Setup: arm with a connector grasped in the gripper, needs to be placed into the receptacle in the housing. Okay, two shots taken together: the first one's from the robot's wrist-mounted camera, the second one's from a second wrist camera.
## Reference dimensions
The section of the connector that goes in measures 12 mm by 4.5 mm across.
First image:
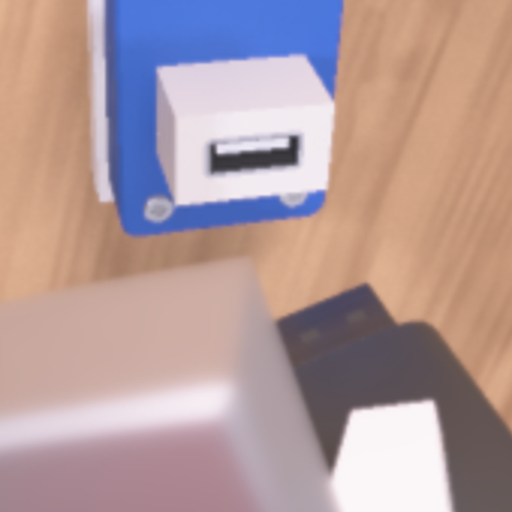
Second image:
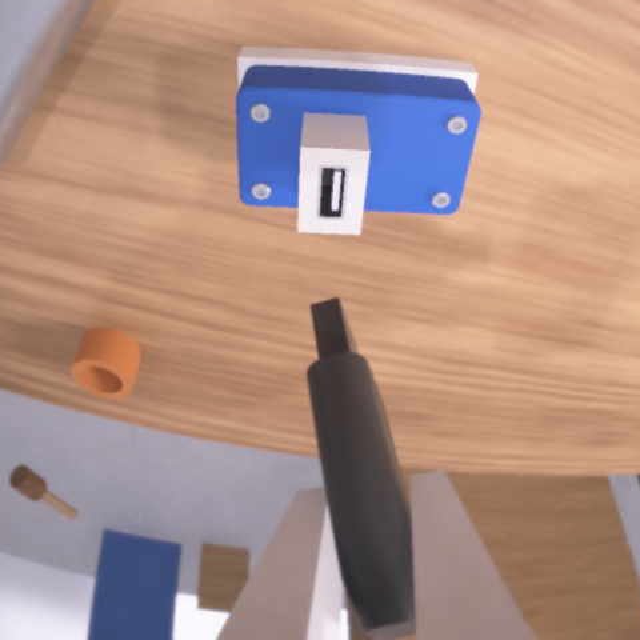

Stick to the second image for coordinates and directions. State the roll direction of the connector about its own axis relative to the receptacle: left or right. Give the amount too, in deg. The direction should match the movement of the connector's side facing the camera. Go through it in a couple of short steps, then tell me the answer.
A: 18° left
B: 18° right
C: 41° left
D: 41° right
Across its tip, its midline runs from (319, 328) to (348, 320)
Matched to the receptacle, that would run from (319, 325) to (348, 323)
So it's rolled about 18° left
Answer: A
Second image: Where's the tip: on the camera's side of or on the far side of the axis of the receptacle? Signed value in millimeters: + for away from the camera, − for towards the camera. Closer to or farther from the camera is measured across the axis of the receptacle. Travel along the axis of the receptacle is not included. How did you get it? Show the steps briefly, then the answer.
The second image: tip at (333, 324), receptacle at (332, 193)
The first image: tip at (322, 317), receptacle at (254, 154)
Let g be the gap along the axis, d the offset away from the second image's camera, and s the offset to the right in the second image
s ≈ 0.0 mm
In the second image it looks 19.9 mm out along the axis: 0.57 g + 0.82 d = 19.9
In the first image it looks -0.9 mm across the axis (right is positive): 0.94 d + 0.34 s = -0.9
Solving: g = 36.3 mm, d = -1.0 mm
Answer: -1.0
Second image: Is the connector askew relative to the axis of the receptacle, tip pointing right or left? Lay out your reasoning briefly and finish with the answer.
Tip at (333, 324)
30 mm back along its center line: (372, 507)
If it were straight, that would be at (339, 508)
The difference has a component of 33.6 px right
At about 8.34 px/mm, that's 33.6 / 8.34 = 4.0 mm
Its back end leans asin(4.0 / 30) = 8° that way, so its tip points left
Answer: Left
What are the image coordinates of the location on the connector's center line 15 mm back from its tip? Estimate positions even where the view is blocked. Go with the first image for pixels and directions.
(366, 389)
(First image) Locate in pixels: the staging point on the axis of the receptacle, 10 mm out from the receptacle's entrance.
(272, 193)
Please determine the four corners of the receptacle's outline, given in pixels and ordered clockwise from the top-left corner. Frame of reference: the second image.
(322, 167), (345, 168), (341, 217), (319, 216)
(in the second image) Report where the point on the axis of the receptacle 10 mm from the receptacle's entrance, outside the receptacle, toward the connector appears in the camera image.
(332, 223)
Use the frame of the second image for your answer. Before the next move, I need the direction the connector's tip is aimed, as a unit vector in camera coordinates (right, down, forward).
[-0.20, -0.64, 0.74]
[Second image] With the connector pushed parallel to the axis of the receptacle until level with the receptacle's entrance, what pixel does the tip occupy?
(332, 189)
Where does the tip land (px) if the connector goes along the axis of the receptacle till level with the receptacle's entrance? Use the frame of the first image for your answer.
(247, 155)
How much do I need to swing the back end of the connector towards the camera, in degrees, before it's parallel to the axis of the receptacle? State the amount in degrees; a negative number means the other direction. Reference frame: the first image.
-7
